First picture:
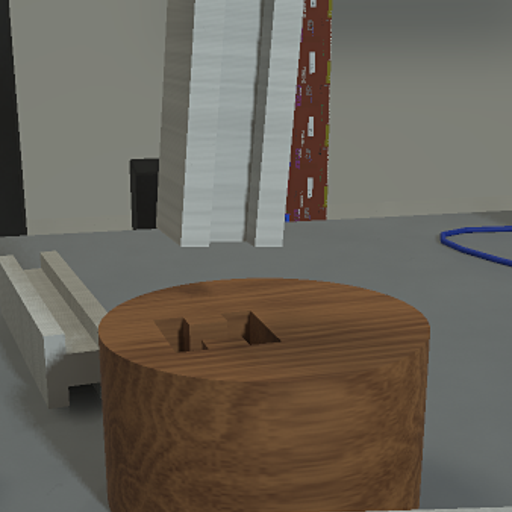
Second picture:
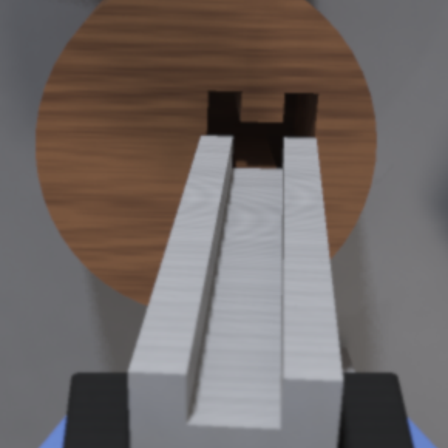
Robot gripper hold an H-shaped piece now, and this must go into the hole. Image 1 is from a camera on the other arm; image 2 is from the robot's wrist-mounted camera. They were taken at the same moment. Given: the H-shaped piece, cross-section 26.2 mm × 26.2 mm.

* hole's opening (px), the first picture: (215, 330)
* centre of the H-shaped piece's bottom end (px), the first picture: (216, 236)
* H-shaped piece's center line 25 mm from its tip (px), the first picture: (223, 138)
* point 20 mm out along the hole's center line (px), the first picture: (213, 256)
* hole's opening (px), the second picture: (259, 148)
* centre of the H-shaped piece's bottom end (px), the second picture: (256, 193)
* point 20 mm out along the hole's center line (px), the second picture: (265, 168)
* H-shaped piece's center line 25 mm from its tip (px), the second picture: (253, 229)
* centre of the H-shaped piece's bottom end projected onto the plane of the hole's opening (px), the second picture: (250, 167)
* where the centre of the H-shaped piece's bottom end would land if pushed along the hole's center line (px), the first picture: (218, 323)
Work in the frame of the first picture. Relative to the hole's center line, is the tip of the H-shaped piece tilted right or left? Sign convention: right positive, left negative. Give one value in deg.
-5
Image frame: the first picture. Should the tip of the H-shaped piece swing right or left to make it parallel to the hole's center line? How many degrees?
5 degrees right
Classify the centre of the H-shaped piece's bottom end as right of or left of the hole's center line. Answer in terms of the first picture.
right
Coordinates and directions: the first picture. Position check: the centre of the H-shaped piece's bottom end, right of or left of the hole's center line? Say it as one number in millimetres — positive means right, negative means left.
0.8
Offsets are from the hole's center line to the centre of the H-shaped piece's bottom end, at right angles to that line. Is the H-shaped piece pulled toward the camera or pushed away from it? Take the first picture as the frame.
pushed
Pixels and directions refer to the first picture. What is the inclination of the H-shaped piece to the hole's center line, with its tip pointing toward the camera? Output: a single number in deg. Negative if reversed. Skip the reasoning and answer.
3
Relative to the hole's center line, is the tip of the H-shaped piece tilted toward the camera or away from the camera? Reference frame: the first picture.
toward
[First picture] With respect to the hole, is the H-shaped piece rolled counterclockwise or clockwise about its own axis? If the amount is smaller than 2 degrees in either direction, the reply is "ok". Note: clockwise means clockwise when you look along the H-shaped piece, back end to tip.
ok
